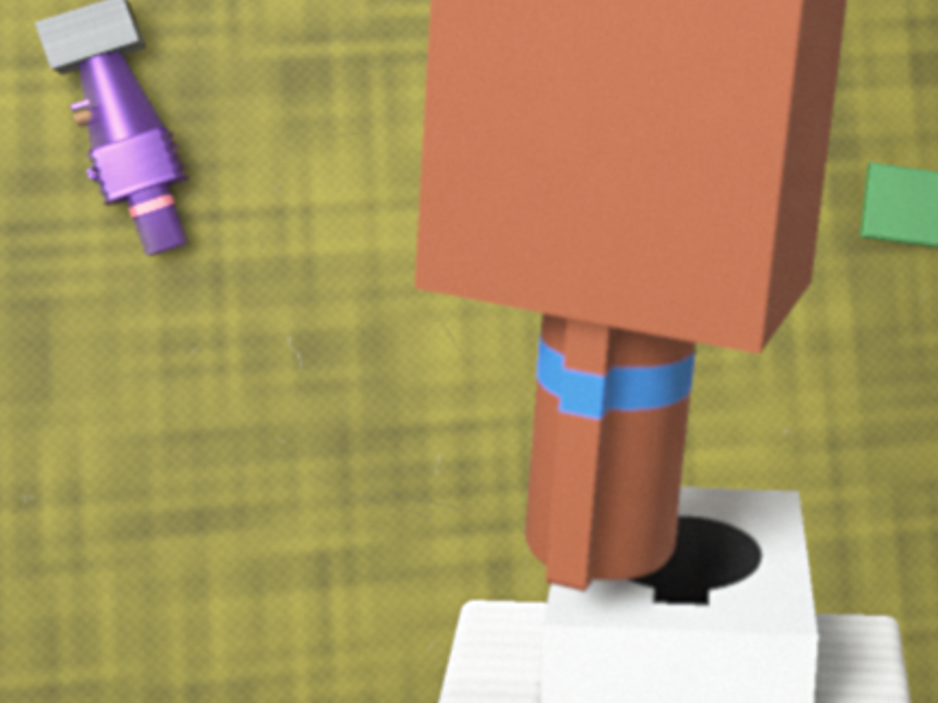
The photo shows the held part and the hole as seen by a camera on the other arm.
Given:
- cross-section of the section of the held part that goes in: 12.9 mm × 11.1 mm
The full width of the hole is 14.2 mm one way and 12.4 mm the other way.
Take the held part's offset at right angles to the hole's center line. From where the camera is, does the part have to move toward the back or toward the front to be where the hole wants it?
back
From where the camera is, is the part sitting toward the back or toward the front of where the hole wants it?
front
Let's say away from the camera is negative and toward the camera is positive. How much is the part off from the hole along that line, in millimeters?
+5.1 mm
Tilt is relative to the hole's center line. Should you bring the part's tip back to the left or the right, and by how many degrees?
The right, 3.5°
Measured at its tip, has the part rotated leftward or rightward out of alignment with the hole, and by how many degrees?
Leftward, 3.5°
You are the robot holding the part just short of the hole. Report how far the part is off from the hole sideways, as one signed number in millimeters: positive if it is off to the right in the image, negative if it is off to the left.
-6.4 mm
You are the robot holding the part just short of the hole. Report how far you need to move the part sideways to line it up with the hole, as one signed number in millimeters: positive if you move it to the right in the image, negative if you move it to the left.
+6.4 mm
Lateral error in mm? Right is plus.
-6.4 mm
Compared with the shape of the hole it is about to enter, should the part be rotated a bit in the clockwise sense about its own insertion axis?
No
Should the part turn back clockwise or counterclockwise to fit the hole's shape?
counterclockwise
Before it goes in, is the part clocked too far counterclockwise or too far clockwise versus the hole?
clockwise
